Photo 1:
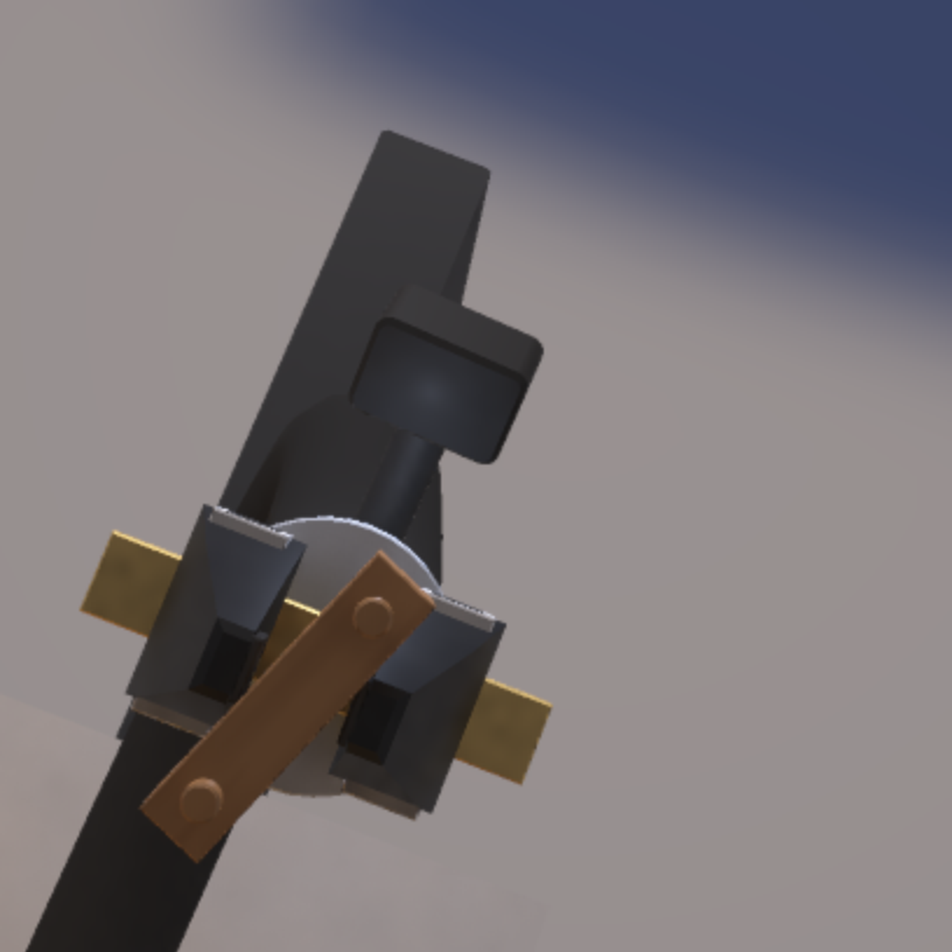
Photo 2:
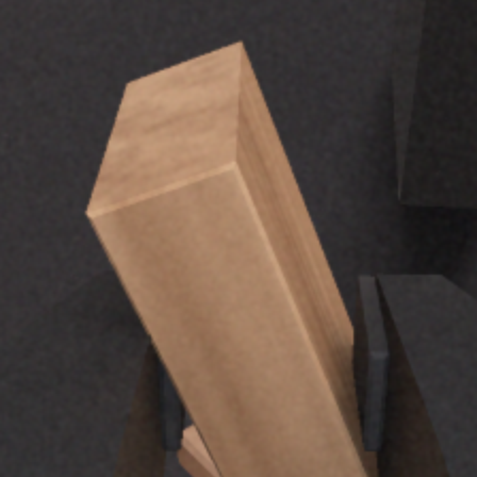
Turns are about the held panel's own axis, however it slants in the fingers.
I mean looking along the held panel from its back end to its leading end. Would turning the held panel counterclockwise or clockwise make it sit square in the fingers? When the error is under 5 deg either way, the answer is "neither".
clockwise
